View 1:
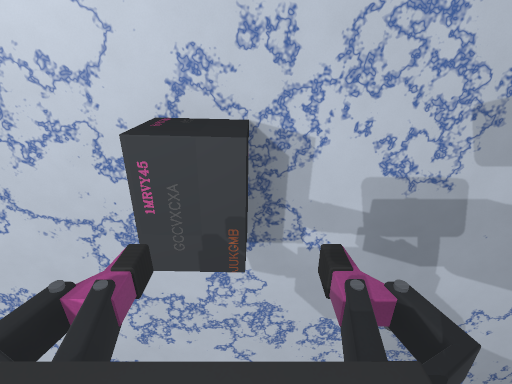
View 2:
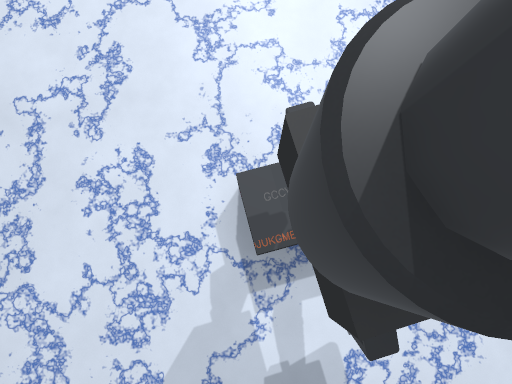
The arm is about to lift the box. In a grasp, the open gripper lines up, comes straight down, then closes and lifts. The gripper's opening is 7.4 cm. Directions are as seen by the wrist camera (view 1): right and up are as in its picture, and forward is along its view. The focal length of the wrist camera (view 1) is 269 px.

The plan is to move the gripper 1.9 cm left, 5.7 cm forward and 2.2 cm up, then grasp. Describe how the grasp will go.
A finger hits the box on the way in.

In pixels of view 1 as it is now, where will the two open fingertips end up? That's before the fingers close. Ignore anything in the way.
(156, 203) and (269, 203)

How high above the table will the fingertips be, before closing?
3.8 cm
